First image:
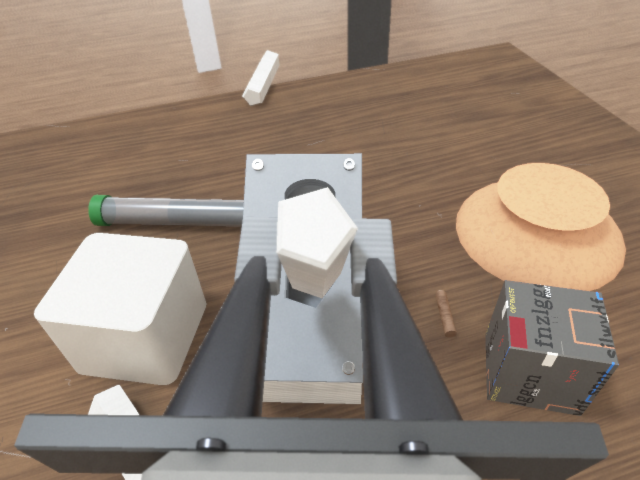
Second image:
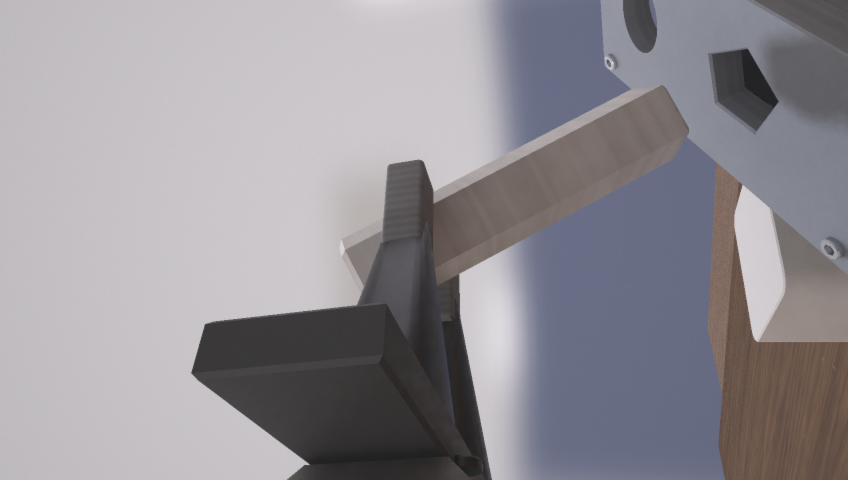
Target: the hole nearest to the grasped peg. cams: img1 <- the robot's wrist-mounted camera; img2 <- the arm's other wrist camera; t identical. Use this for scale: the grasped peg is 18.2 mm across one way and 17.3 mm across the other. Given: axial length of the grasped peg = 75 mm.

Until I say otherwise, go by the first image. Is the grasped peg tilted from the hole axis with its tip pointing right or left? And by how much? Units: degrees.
4 degrees left

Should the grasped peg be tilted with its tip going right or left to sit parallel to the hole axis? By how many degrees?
4 degrees right

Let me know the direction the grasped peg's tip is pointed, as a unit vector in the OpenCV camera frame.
[-0.01, 0.20, 0.98]

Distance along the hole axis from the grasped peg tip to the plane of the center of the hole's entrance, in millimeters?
20 mm

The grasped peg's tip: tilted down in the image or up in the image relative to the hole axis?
up

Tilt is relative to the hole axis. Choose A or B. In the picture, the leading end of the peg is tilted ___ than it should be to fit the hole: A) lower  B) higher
B

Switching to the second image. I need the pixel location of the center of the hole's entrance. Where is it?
(739, 89)

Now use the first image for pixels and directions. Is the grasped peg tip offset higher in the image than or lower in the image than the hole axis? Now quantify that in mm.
0 mm

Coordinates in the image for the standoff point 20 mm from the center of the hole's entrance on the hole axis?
(303, 273)

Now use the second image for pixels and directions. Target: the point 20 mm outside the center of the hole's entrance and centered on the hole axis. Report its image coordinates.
(662, 130)

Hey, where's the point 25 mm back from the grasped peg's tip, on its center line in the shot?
(564, 169)

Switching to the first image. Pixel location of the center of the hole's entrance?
(307, 282)

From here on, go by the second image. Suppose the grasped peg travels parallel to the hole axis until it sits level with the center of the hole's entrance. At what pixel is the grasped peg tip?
(742, 75)

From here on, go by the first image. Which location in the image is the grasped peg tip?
(314, 273)

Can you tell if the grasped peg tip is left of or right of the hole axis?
right

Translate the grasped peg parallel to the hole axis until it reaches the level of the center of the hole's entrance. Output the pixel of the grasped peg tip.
(317, 282)

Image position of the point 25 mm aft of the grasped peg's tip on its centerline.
(314, 263)

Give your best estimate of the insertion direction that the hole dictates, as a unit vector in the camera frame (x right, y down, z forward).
[0.05, 0.24, 0.97]

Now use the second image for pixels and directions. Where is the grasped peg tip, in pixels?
(663, 117)

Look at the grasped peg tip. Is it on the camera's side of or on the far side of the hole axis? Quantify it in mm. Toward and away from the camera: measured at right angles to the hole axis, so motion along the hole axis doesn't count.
3 mm to the camera's side
